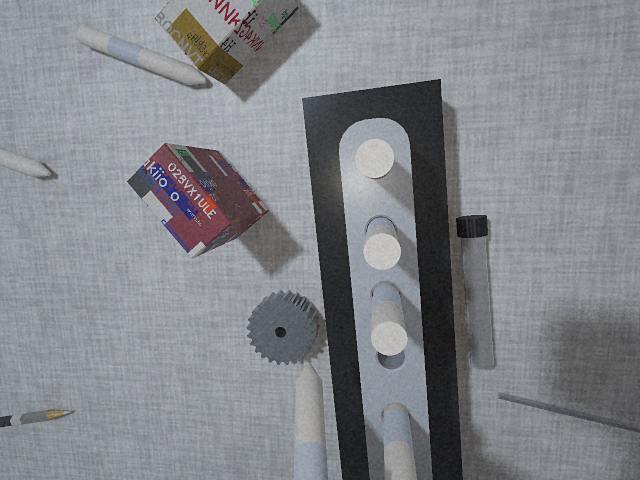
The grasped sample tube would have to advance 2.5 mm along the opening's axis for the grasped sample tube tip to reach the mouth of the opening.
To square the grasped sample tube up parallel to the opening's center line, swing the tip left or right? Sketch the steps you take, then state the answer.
Tip at (308, 365)
30 mm back along its center line: (310, 435)
If it were straight, that would be at (292, 410)
The difference has a component of 19.8 px right
At about 3.12 px/mm, that's 19.8 / 3.12 = 6.3 mm
Its tail end leans asin(6.3 / 30) = 12° that way, so its tip points left
=> right
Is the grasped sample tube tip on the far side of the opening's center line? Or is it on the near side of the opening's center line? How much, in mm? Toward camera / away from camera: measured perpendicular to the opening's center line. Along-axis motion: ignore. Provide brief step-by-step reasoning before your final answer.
Tip at (308, 365), opening at (391, 357)
Gap along the axis ≈ 2.5 mm
Pushed straight in, it lands at (309, 362)
Its miss has a component of 19.5 px to the far side
Scale that way ≈ 2.39 px/mm
Offset = 19.5 / 2.39 = 8.2 mm
=> far side, 8.2 mm
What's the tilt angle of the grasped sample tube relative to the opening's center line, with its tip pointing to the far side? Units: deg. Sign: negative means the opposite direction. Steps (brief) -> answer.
If it were straight, the grasped sample tube would be seen about 29° from end-on
It's seen about 46° from end-on
Its tail end leans 46 - 29 = 17° to the far side, so its tip points to the near side
=> -17
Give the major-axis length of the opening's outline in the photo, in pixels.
28 px
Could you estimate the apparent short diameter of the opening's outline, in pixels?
25 px
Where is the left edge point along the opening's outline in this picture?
(377, 355)
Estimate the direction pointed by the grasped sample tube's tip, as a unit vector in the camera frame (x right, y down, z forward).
[-0.04, -0.47, 0.88]
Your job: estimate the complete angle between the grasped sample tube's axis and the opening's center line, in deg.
21 deg
